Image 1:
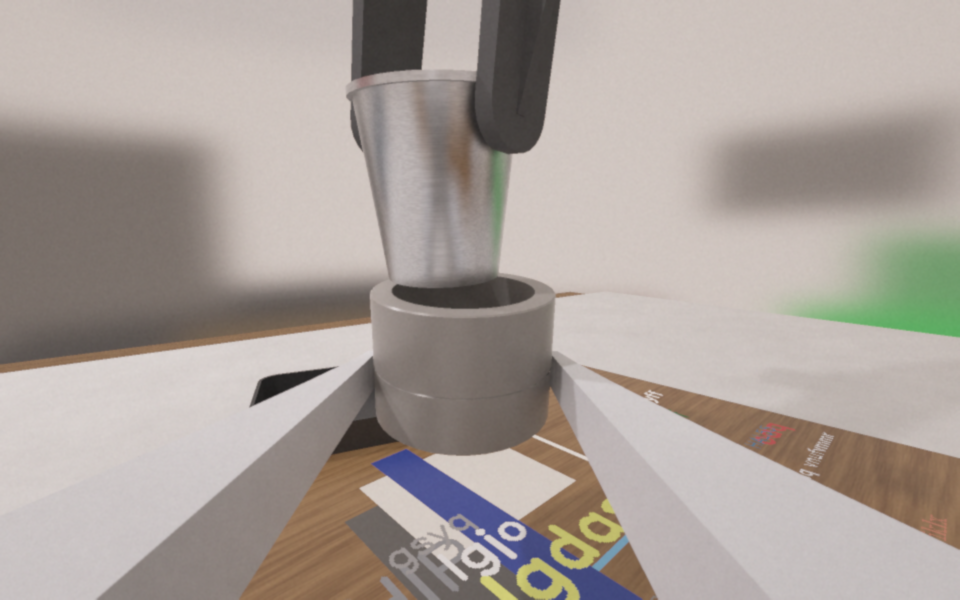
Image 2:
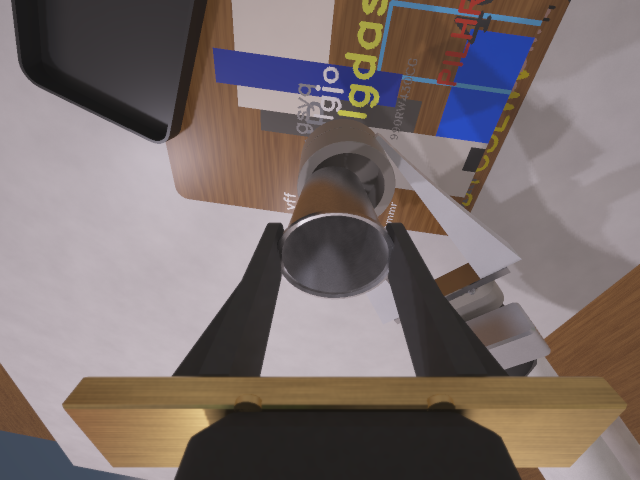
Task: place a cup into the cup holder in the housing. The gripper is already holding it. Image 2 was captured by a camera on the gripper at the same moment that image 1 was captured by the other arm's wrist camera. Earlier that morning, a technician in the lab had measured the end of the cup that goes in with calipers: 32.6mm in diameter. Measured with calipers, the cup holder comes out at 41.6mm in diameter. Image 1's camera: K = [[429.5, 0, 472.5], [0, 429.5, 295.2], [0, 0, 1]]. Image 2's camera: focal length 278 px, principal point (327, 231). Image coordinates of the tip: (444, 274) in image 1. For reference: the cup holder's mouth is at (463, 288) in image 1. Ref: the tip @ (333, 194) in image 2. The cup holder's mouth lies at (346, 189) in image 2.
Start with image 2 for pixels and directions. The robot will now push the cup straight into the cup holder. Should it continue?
No. Move the cup 7 mm to the right. Then slide it straight in.

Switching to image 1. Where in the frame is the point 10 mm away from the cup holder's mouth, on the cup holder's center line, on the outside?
(463, 254)

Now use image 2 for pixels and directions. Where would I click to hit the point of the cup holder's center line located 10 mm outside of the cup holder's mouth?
(347, 199)

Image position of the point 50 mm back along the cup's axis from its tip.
(335, 261)

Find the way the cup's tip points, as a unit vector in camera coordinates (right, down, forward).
[0.00, -0.63, 0.77]

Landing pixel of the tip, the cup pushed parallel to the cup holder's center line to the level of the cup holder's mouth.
(332, 191)

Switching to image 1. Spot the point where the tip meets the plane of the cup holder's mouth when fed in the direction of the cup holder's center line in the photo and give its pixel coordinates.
(444, 285)
